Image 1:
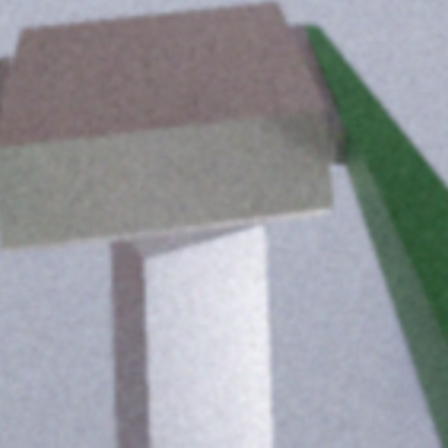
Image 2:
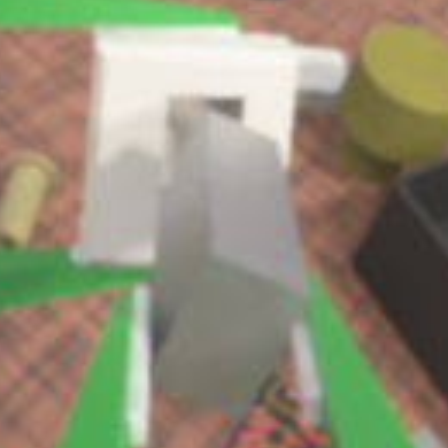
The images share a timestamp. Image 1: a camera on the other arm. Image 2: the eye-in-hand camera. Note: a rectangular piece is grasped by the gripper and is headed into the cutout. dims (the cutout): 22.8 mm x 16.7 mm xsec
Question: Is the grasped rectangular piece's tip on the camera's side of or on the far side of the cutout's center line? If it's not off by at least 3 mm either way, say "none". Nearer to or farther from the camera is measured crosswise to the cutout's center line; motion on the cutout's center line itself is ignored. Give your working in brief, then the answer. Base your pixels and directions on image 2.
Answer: Image 2: tip at (218, 172), cutout at (202, 147)
Image 1: tip at (185, 220), cutout at (182, 153)
Let g be the gap along the axis, d the offset away from image 2's camera, and s the offset to the right in image 2
s ≈ 1.8 mm
In image 2 it looks 5.7 mm out along the axis: 0.35 g + 0.94 d - 0.01 s = 5.7
In image 1 it looks 10.5 mm out along the axis: 0.88 g - 0.16 d - 0.45 s = 10.5
Solving: g = 13.1 mm, d = 1.2 mm
So: none
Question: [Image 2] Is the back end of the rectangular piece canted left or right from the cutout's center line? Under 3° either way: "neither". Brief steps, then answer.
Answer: Tip at (218, 172)
50 mm back along its center line: (225, 306)
If it were straight, that would be at (254, 290)
The difference has a component of 31.7 px left
At about 6.48 px/mm, that's 31.7 / 6.48 = 4.9 mm
Its back end leans asin(4.9 / 50) = 6° that way, so its tip points right
So: left
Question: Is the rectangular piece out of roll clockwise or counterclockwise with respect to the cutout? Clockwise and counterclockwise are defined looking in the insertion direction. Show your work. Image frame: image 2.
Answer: Across its tip, its midline runs from (183, 155) to (254, 188)
Matched to the cutout, that would run from (178, 169) to (258, 174)
So it's rolled about 22° clockwise
So: clockwise
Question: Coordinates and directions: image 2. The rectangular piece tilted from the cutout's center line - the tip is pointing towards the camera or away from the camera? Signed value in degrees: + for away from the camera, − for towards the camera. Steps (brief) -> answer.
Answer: If it were straight, the rectangular piece would be seen about 22° from end-on
It's seen about 24° from end-on
Its back end leans 24 - 22 = 2° away from the camera, so its tip points towards the camera
So: -2
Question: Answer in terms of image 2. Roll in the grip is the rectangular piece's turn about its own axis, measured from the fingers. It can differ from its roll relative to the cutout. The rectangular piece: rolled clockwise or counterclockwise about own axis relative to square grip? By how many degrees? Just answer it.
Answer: clockwise, 31°
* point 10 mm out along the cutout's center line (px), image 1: (187, 209)
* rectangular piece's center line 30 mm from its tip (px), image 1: (191, 396)
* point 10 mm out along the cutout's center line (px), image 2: (207, 164)
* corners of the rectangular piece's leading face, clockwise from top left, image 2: (207, 108), (279, 141), (229, 234), (158, 202)
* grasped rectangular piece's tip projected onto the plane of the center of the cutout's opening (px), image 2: (212, 149)
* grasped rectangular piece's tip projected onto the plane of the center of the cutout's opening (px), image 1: (179, 147)
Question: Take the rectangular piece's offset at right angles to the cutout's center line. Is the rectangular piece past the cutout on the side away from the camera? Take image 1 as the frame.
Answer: Yes
